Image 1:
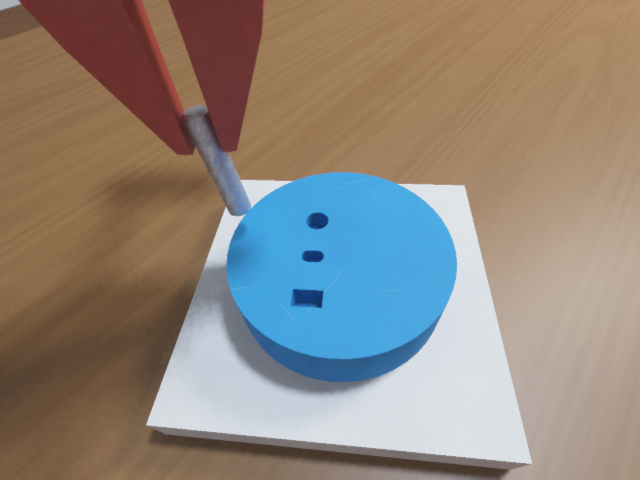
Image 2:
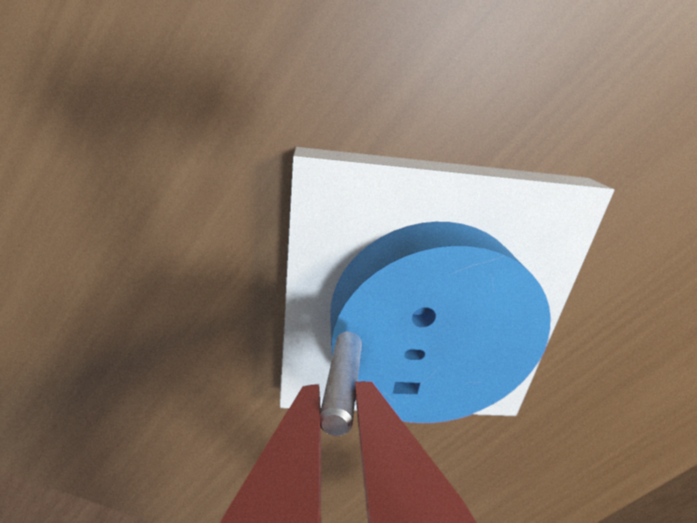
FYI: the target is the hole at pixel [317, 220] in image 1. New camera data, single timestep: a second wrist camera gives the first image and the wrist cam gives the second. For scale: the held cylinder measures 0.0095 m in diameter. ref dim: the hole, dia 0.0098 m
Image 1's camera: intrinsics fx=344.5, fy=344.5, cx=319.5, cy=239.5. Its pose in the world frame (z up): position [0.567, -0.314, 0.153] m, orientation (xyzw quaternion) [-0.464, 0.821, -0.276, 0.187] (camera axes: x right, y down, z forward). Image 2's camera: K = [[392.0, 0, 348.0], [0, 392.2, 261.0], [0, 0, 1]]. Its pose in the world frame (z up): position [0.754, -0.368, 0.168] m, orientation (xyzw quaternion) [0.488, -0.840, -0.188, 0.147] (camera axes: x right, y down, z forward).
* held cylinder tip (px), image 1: [241, 210]
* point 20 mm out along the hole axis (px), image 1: [314, 186]
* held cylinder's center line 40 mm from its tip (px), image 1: [197, 117]
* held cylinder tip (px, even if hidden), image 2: [349, 341]
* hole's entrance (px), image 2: [423, 317]
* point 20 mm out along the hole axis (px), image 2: [437, 350]
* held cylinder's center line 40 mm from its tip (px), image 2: [336, 418]
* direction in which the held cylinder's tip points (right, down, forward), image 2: [0.09, -0.34, 0.94]
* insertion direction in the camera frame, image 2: [-0.06, -0.46, 0.89]
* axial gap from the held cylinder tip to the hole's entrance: 10 mm
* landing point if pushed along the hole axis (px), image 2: [347, 324]
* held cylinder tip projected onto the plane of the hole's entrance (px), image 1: [246, 227]

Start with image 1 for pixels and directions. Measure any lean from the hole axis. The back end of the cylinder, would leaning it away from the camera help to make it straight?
No

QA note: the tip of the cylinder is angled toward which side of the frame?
Right

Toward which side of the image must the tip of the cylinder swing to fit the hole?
Left

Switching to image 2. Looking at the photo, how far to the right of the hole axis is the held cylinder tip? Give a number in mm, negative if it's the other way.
-30

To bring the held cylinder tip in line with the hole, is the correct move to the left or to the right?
right
